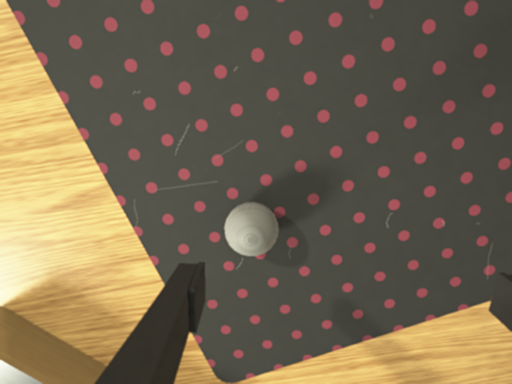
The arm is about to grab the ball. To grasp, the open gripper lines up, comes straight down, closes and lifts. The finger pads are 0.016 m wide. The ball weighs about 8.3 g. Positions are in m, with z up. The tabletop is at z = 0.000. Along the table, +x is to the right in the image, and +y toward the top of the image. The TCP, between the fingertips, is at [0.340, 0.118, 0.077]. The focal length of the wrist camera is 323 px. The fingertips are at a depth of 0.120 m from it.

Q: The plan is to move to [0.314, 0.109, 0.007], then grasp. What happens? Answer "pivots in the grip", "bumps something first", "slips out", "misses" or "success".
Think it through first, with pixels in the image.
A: Open fingertips: [181, 230] and [362, 236]
Their height above the table: 0.007 m
Way in: clear.
The fingers overlap it by 0.023 m from their tips.
Width at the pads: 0.029 m
Once gripped, the pads press on it head-on.
Weight: about 8.3 g
Center of mass: [251, 229], 0.006 m horizontally from the middle of where it's gripped
The pads can hold that.
Answer: success
